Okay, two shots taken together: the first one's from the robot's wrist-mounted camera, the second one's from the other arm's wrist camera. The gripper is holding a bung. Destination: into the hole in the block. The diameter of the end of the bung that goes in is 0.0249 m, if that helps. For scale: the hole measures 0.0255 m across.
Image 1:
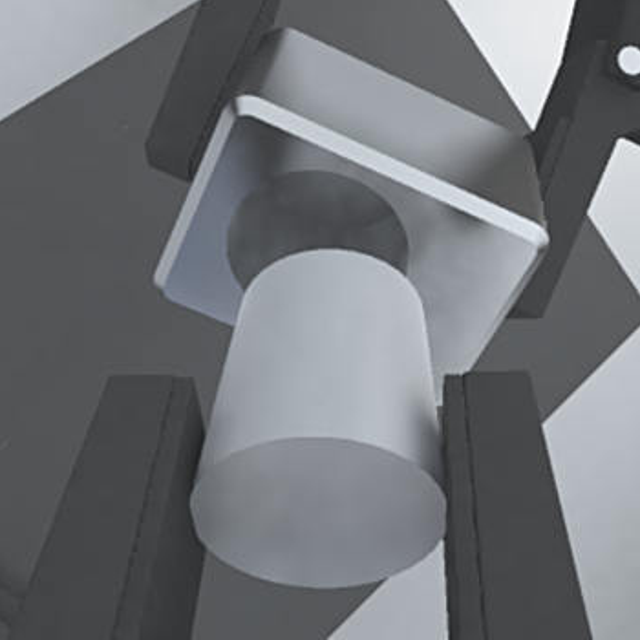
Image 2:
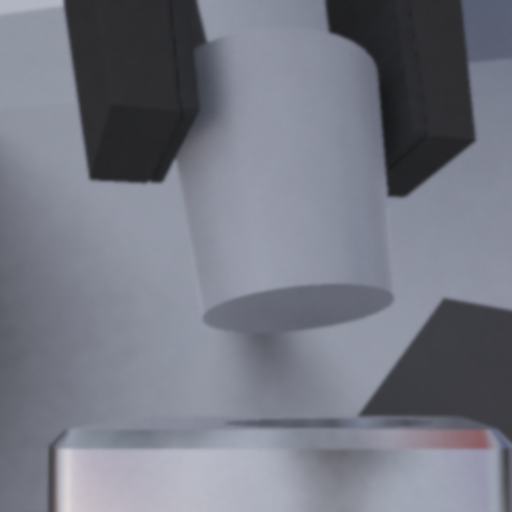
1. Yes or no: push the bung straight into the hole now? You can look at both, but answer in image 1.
No. Tilt the bung's rear end 5 degrees left and 9 degrees towards the camera, pivoting on its leading end. Shift the bung 3.8 mm left and 0.7 mm towards the camera. Then guide it straight in.
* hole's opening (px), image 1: (317, 252)
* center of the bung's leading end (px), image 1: (332, 318)
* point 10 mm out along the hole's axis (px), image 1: (307, 293)
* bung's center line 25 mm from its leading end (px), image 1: (321, 487)
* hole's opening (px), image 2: (331, 422)
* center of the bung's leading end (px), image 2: (299, 310)
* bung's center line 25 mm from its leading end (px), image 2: (276, 116)
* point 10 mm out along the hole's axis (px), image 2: (331, 339)
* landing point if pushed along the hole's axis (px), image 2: (299, 422)
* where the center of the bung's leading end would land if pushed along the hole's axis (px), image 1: (343, 262)
